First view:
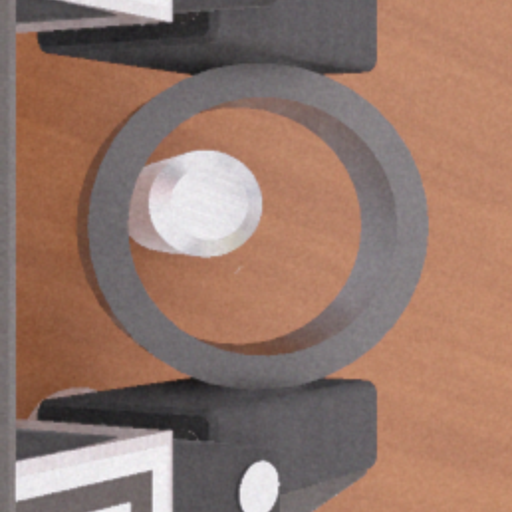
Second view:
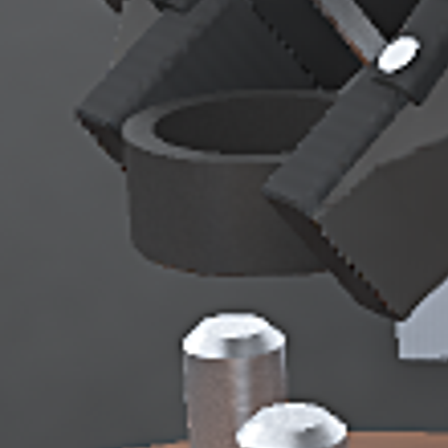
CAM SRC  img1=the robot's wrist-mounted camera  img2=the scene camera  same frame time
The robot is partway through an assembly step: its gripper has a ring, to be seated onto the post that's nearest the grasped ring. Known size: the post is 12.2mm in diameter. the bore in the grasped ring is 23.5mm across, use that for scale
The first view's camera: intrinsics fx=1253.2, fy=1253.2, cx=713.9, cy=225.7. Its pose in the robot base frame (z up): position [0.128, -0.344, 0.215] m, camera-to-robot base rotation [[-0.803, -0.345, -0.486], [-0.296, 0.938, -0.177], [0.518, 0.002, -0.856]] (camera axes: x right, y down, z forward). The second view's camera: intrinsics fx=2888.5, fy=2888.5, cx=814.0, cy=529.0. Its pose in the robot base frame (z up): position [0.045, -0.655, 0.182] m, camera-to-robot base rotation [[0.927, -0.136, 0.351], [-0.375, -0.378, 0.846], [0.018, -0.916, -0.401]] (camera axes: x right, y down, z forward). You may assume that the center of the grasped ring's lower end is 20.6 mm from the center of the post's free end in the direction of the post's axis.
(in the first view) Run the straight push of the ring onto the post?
Yes. It's lined up and straight, so guide it straight on.
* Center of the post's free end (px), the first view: (209, 203)
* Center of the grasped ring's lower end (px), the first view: (242, 225)
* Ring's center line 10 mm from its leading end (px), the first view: (263, 226)
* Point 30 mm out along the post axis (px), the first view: (265, 199)
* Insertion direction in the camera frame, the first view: [-0.52, 0.00, 0.86]
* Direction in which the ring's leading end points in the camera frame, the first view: [-0.52, 0.00, 0.86]
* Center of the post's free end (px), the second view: (290, 416)
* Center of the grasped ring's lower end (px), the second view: (269, 235)
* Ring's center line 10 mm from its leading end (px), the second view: (264, 147)
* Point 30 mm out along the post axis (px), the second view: (275, 158)
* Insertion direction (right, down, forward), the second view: [-0.02, 0.92, 0.40]
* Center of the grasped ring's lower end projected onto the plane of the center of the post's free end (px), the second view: (280, 410)
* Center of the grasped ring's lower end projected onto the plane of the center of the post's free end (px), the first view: (207, 225)
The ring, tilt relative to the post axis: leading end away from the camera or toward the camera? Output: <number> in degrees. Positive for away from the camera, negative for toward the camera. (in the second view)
0
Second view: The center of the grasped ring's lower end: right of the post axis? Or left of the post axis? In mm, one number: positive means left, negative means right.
1
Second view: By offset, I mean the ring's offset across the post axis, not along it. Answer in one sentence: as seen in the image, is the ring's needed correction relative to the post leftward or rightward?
Its needed correction is rightward.
